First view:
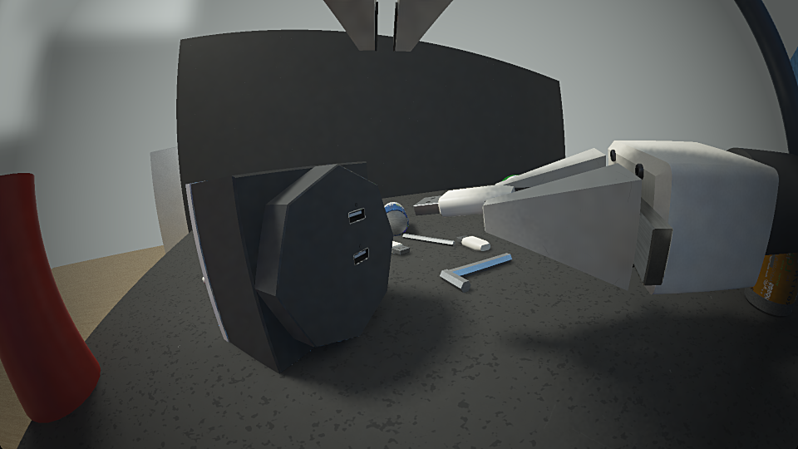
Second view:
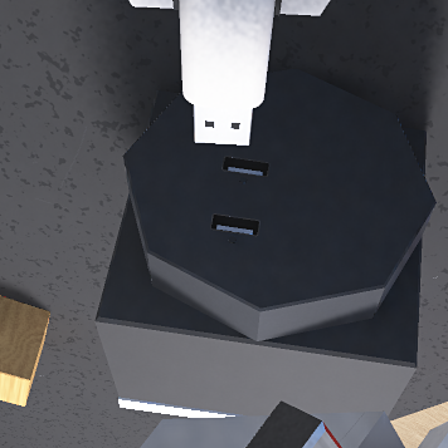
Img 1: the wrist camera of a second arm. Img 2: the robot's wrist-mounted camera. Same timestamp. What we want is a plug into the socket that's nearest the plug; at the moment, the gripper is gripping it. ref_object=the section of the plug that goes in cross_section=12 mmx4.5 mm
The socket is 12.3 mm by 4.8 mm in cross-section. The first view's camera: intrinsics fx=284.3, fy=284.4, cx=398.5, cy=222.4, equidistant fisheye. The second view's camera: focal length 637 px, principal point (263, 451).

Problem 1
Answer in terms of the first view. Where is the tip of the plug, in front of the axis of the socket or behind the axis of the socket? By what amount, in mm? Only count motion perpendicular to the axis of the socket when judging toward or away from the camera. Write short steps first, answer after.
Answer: The first view: tip at (420, 206), socket at (357, 215)
The second view: tip at (221, 135), socket at (235, 224)
Let g be the gap along the axis, d the offset away from the first view's camera, and s the offset downward in the first view
s ≈ -4.7 mm
In the first view it looks 27.0 mm out along the axis: 0.8 g + 0.6 d + 0.01 s = 27.0
In the second view it looks -3.6 mm across the axis (right is positive): -0.95 d + 0.3 s = -3.6
Solving: g = 32.1 mm, d = 2.3 mm
Final answer: 2.3 mm behind

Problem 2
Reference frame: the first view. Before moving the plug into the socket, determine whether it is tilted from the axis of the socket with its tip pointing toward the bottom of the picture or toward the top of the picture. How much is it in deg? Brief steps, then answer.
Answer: Tip at (420, 206)
20 mm back along its center line: (463, 201)
If it were straight, that would be at (464, 207)
The difference has a component of 5.3 px toward the top of the picture
At about 2.47 px/mm, that's 5.3 / 2.47 = 2.1 mm
Its rear end leans asin(2.1 / 20) = 6° that way, so its tip points toward the bottom of the picture
Final answer: 6° down

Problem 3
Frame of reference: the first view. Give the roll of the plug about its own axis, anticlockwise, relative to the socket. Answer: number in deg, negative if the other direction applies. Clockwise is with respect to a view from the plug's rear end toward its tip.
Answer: 8

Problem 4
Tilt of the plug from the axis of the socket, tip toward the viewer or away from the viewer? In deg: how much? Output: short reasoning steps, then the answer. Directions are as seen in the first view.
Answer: If it were straight, the plug would be seen about 66° from end-on
It's seen about 63° from end-on
Its rear end leans 66 - 63 = 3° toward the viewer, so its tip points away from the viewer
Final answer: 3° away

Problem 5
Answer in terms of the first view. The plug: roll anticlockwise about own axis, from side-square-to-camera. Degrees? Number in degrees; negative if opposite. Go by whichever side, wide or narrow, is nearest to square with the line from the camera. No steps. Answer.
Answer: 15

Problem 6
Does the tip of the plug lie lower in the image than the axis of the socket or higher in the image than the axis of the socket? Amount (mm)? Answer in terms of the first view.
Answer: 4.7 mm higher

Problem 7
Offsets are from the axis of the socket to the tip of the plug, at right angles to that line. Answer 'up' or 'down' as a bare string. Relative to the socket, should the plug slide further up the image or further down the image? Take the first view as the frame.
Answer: down

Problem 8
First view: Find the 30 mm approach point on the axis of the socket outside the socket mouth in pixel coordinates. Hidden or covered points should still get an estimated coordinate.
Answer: (413, 217)

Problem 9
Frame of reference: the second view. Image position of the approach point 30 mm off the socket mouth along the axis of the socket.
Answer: (238, 131)

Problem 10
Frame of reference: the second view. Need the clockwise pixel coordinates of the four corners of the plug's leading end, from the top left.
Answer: (194, 125), (249, 128), (249, 146), (193, 142)

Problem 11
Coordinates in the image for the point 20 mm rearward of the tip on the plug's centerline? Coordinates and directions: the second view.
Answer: (224, 58)

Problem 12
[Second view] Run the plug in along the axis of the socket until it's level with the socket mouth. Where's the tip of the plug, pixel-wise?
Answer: (221, 235)

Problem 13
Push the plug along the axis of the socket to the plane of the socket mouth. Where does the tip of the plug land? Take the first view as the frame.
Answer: (360, 205)
